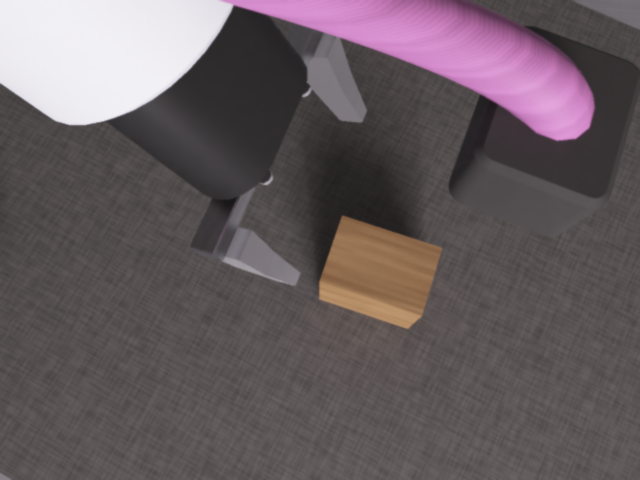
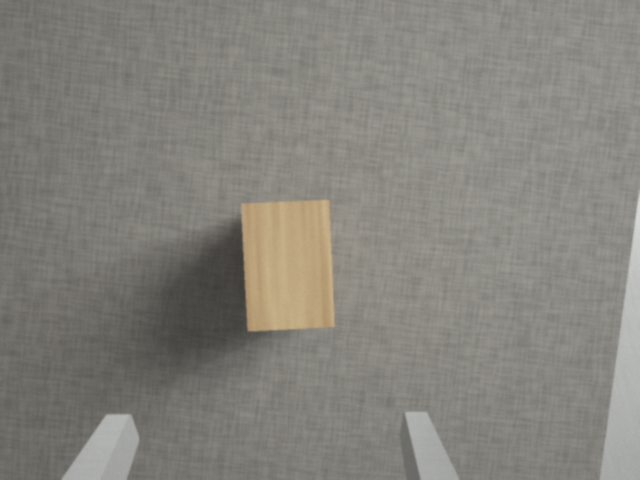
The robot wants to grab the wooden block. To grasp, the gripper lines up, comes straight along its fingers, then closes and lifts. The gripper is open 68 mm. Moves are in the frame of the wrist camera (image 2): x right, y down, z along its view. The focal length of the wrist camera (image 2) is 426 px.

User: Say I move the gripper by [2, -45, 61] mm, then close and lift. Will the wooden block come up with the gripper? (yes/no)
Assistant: no

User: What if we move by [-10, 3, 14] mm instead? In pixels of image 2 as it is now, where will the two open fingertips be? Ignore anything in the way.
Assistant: [121, 415] and [358, 414]

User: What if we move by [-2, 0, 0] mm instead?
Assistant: [128, 425] and [395, 423]

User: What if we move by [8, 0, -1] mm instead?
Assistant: [164, 428] and [433, 425]

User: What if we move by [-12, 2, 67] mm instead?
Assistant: [176, 359] and [341, 358]

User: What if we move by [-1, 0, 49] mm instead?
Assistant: [190, 368] and [374, 367]

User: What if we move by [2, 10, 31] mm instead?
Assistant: [183, 415] and [391, 413]

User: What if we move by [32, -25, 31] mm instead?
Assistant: [273, 307] and [479, 307]
